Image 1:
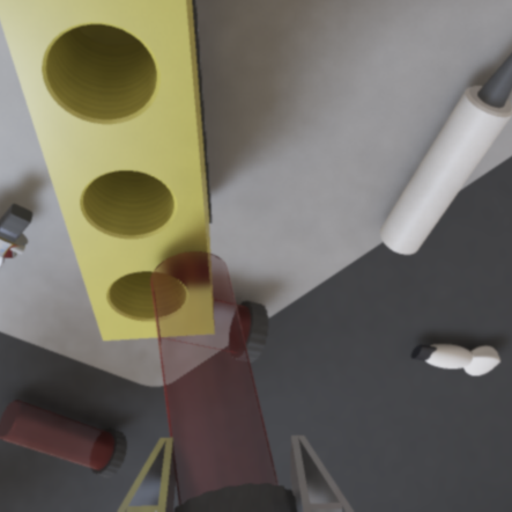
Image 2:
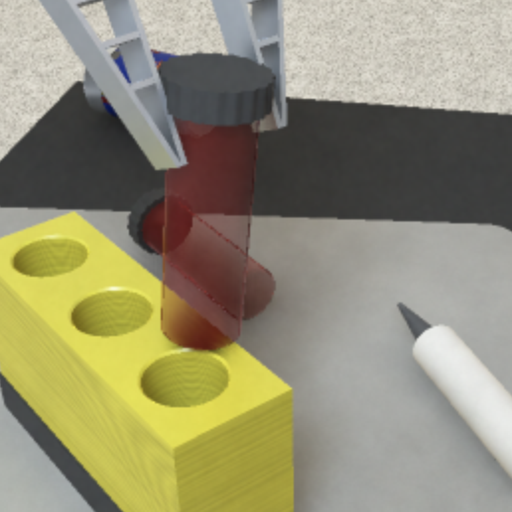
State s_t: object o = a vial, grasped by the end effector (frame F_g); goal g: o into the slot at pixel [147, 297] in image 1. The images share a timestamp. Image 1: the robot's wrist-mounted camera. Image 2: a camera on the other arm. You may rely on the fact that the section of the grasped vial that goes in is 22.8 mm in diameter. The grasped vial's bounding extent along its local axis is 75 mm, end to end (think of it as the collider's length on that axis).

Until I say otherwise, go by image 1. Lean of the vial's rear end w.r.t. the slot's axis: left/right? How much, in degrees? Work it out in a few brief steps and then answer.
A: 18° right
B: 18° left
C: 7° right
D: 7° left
Tip at (189,274)
50 mm back along its center line: (218,436)
If it were straight, that would be at (191,438)
The difference has a component of 26.6 px right
At about 4.19 px/mm, that's 26.6 / 4.19 = 6.3 mm
Its rear end leans asin(6.3 / 50) = 7° that way, so its tip points left
=> C

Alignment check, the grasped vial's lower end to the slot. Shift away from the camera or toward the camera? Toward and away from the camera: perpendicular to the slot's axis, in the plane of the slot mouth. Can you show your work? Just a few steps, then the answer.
Image 1: tip at (189,274), slot at (147,297)
Image 2: tip at (200,330), slot at (184,376)
Let g be the gap along the axis, d the offset away from image 1's camera, and s the offset to the right in image 1
s ≈ 12.3 mm
In image 1 it looks -7.0 mm out along the axis: 0.8 g + 0.61 d - 0.02 s = -7.0
In image 2 it looks 12.7 mm out along the axis: 0.78 g - 0.57 d + 0.25 s = 12.7
Solving: g = 2.2 mm, d = -13.9 mm
=> away
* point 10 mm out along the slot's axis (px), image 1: (146,324)
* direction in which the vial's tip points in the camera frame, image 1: [-0.16, -0.73, 0.67]
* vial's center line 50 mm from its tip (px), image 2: (211,167)
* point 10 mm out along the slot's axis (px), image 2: (182,347)
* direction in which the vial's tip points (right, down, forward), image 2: [-0.07, 0.83, 0.56]
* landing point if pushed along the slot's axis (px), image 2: (201,336)
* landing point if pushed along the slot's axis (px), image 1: (189,269)

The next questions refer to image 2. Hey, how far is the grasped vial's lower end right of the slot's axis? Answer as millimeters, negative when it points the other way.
5.5

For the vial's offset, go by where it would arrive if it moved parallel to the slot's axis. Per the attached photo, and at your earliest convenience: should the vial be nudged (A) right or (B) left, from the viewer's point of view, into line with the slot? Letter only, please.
B

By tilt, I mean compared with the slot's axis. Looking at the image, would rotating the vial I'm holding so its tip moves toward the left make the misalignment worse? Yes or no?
Yes

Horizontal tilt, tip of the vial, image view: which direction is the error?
Left

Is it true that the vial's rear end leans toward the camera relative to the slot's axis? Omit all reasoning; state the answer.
no
